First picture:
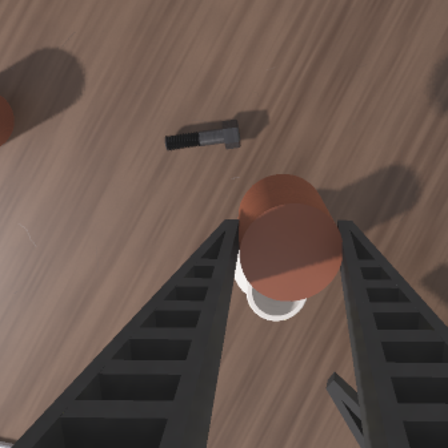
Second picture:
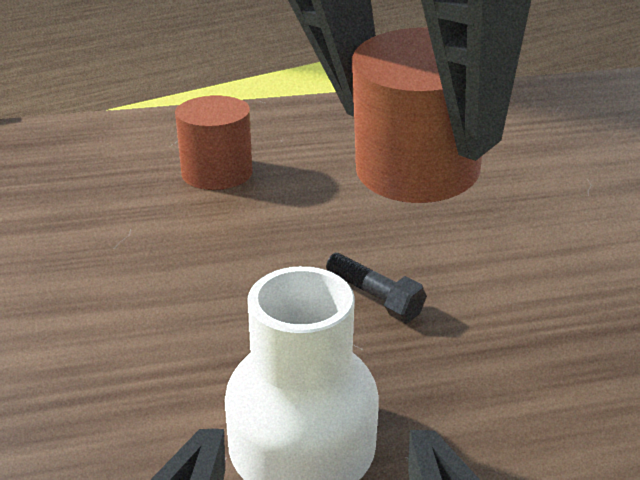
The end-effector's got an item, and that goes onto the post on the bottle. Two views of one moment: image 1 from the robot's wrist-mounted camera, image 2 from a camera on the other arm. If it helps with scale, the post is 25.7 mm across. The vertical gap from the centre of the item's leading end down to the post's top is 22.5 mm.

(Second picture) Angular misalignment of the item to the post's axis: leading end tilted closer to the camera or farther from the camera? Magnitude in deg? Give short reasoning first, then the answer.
If it were straight, the item would be seen about 62° from end-on
It's seen about 56° from end-on
Its back end leans 62 - 56 = 6° closer to the camera, so its leading end points farther from the camera
Answer: Farther, 6 degrees

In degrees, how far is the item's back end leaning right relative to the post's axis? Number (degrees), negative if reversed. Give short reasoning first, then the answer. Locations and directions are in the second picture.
Leading end at (417, 166)
20 mm back along its center line: (419, 95)
If it were straight, that would be at (424, 91)
The difference has a component of 4.9 px left
At about 4.27 px/mm, that's 4.9 / 4.27 = 1.1 mm
Its back end leans asin(1.1 / 20) = 3° that way, so its leading end points right
Answer: -3

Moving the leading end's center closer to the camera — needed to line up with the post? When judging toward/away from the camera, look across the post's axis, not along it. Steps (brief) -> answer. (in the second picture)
The second picture: leading end at (417, 166), post at (301, 296)
The first picture: leading end at (281, 215), post at (277, 290)
Let g be the gap along the axis, d the offset away from the second picture's camera, and s the offset to the right in the second picture
s ≈ 27.1 mm
In the second picture it looks 32.3 mm out along the axis: 0.79 g + 0.61 d - 0.06 s = 32.3
In the first picture it looks -25.0 mm out along the axis: 0.41 g - 0.72 d - 0.56 s = -25.0
Solving: g = 22.5 mm, d = 26.5 mm
Answer: Yes
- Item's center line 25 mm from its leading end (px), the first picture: (290, 245)
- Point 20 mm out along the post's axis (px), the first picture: (280, 314)
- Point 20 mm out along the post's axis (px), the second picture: (300, 226)
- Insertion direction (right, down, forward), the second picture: [0.00, 0.83, 0.56]
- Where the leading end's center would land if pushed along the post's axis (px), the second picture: (411, 241)
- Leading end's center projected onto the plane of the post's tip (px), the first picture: (277, 200)

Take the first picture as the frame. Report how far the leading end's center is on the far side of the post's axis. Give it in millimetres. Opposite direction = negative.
-37.1

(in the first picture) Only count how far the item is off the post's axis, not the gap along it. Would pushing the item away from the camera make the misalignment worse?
No
